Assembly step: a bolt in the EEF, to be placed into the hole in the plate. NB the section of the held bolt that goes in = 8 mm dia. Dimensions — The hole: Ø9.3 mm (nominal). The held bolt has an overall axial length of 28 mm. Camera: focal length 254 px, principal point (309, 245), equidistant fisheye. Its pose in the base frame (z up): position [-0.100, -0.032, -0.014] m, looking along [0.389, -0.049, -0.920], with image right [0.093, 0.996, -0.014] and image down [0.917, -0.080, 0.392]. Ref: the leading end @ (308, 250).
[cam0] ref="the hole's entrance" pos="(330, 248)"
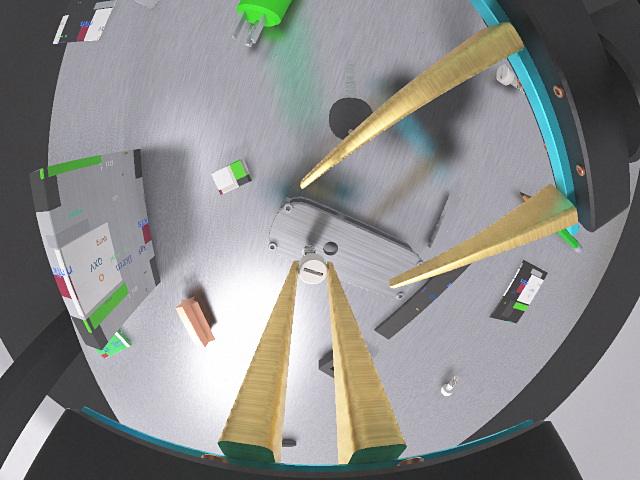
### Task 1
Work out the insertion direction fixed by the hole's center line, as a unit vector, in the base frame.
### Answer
[0.00, 0.00, -1.00]

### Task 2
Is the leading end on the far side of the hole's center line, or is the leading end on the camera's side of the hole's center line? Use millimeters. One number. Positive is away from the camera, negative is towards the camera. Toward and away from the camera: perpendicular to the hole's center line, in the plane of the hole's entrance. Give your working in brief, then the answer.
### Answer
Leading end at (308, 250), hole at (330, 248)
Gap along the axis ≈ 3.5 mm
Pushed straight in, it lands at (308, 248)
Its miss has a component of 1.5 px towards the camera
Scale that way ≈ 1.48 px/mm
Offset = 1.5 / 1.48 = 1.0 mm
So: -1.0

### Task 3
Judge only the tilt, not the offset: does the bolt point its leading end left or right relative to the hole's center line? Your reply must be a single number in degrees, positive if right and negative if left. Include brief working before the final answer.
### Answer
Leading end at (308, 250)
20 mm back along its center line: (311, 265)
If it were straight, that would be at (307, 266)
The difference has a component of 4.0 px right
At about 1.88 px/mm, that's 4.0 / 1.88 = 2.1 mm
Its back end leans asin(2.1 / 20) = 6° that way, so its leading end points left
So: -6

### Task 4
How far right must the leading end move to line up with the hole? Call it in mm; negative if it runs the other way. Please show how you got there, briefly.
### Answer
Leading end at (308, 250), hole at (330, 248)
Gap along the axis ≈ 3.5 mm
Pushed straight in, it lands at (308, 248)
Its miss has a component of 21.9 px left
Scale that way ≈ 1.62 px/mm
Offset = 21.9 / 1.62 = 13.5 mm
So: 13.5

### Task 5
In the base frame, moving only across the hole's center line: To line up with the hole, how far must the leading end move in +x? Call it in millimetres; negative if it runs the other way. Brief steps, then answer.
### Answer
Move right ≈ 13.5 mm, along [0.03, 1.00, 0.00]
Move away from the camera ≈ 1.0 mm, along [1.00, -0.03, 0.00]
x: 13.5 × 0.03 + 1.0 × 1.0 = 1.4 mm
So: 1.4

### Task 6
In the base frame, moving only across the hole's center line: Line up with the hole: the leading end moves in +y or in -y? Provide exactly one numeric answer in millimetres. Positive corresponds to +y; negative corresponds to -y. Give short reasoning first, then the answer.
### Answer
Move right ≈ 13.5 mm, along [0.03, 1.00, 0.00]
Move away from the camera ≈ 1.0 mm, along [1.00, -0.03, 0.00]
y: 13.5 × 1.0 + 1.0 × -0.03 = 13.5 mm
So: 13.5

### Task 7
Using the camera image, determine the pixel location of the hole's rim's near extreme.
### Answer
(330, 241)

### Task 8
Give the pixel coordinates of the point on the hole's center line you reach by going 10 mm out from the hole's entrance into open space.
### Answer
(331, 255)
